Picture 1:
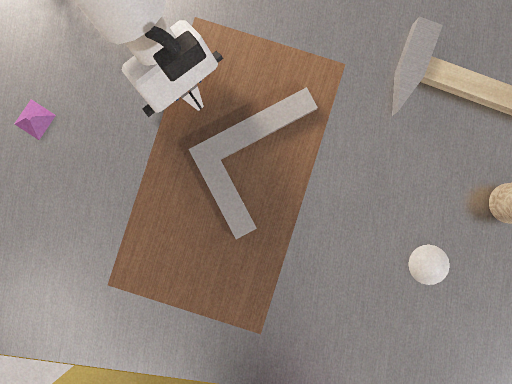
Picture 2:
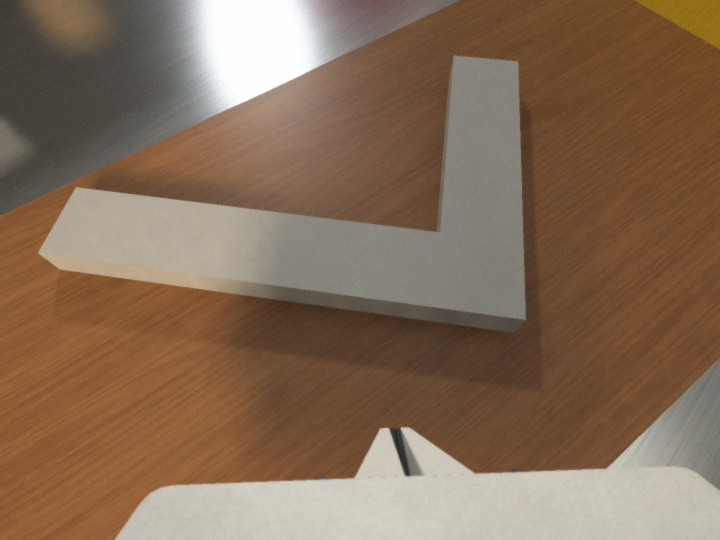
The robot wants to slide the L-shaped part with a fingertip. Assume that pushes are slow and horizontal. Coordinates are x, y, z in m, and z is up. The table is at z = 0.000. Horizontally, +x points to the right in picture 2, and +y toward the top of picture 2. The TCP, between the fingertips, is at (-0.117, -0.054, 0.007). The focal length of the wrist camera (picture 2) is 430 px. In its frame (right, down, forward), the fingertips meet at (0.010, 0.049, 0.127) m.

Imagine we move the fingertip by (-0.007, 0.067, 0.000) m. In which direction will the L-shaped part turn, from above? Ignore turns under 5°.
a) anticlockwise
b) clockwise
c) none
c
